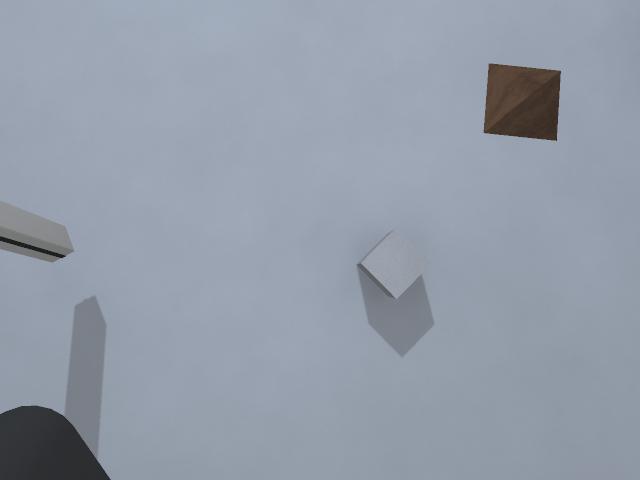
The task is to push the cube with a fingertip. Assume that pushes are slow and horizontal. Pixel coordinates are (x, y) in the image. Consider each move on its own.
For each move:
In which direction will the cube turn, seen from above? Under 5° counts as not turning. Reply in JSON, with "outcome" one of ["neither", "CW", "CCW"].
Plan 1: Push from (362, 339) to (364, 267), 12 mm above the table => {"outcome": "CW"}
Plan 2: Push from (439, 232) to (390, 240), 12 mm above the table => {"outcome": "CCW"}
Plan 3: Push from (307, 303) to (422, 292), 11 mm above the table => {"outcome": "CCW"}
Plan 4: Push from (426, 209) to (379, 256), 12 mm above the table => {"outcome": "CCW"}
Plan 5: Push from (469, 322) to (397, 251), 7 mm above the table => {"outcome": "CCW"}
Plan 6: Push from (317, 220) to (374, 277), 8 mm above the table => {"outcome": "CCW"}
